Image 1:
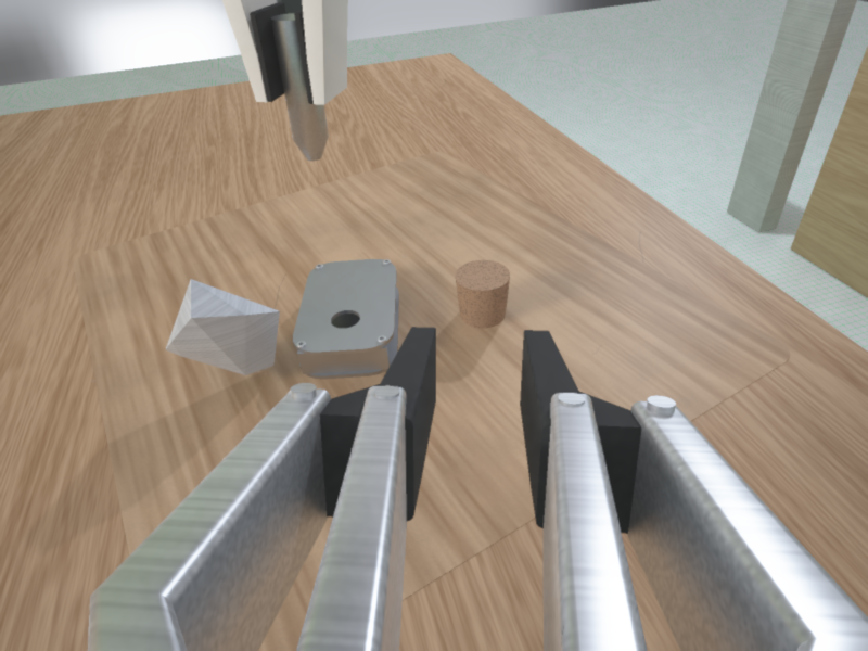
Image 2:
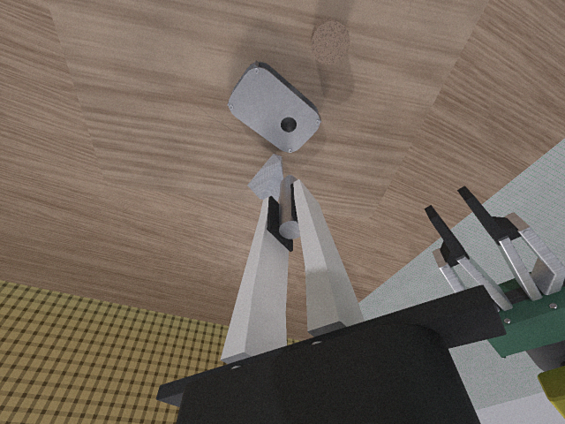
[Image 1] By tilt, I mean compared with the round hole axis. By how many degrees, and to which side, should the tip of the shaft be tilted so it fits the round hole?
2° to the right

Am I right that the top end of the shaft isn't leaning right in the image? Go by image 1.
No

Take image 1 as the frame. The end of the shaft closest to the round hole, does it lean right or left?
It leans left.
